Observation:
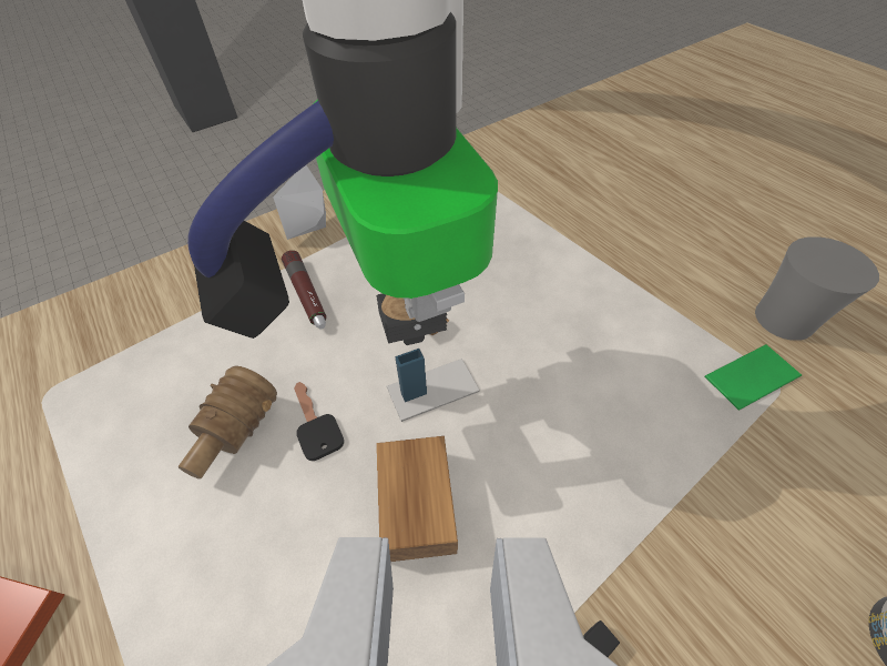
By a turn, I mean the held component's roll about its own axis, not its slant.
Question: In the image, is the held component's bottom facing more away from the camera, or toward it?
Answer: away
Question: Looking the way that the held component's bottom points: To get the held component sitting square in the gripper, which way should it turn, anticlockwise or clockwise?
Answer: anticlockwise
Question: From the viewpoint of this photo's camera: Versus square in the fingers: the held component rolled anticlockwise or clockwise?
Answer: clockwise
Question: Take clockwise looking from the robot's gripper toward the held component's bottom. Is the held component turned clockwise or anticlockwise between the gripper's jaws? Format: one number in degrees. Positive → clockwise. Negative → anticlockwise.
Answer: 6
